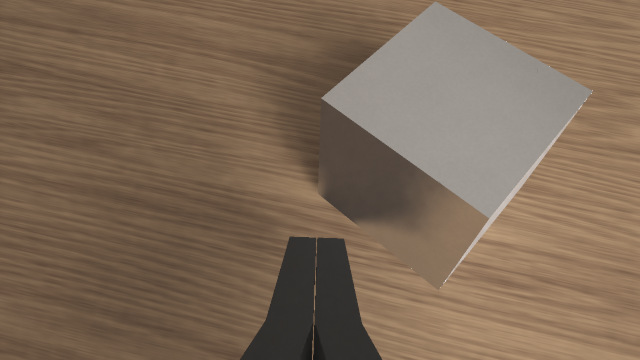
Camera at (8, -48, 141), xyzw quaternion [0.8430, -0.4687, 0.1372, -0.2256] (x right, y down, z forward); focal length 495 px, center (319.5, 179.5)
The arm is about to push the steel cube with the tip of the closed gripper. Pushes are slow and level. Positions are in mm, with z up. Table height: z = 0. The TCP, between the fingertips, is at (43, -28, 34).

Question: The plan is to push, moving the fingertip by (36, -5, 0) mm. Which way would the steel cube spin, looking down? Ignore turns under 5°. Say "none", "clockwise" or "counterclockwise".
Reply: none
